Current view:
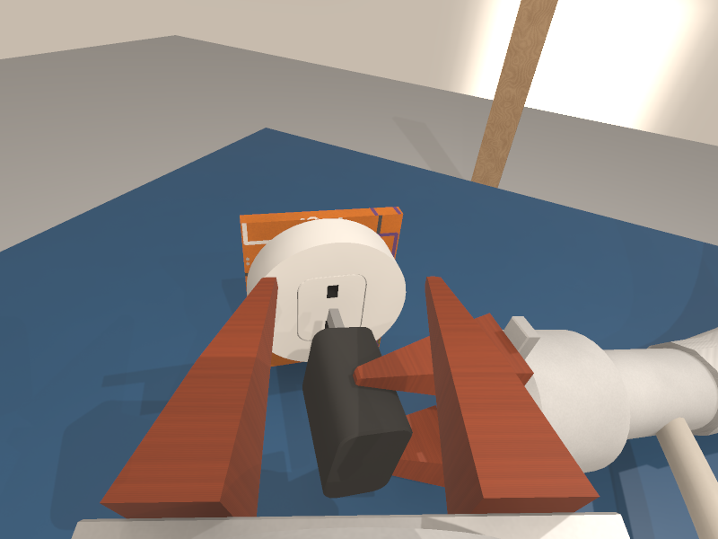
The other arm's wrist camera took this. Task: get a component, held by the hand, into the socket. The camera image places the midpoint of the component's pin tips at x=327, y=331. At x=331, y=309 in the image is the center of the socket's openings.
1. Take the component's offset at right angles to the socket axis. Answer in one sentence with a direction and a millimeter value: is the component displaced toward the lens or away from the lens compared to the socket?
It is displaced 3 mm toward the lens.

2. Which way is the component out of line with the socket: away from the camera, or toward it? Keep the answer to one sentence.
It is out of line toward the camera.

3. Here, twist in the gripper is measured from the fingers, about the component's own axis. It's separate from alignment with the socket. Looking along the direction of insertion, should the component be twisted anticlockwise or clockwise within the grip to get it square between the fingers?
clockwise

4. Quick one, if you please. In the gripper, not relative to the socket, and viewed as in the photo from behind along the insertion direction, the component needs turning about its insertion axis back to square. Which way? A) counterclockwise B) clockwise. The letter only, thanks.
B

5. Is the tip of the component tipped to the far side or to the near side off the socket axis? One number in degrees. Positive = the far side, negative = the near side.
0

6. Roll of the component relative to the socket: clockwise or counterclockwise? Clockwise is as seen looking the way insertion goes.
clockwise
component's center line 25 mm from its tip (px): x=340, y=376
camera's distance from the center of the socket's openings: 20.0 cm
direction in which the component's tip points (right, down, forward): [-0.27, -0.60, 0.75]
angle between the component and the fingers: 90°

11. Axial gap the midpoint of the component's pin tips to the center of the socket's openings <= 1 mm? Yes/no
no
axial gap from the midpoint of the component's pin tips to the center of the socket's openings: 16 mm
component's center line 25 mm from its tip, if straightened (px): x=340, y=376
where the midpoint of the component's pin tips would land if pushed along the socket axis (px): x=320, y=307
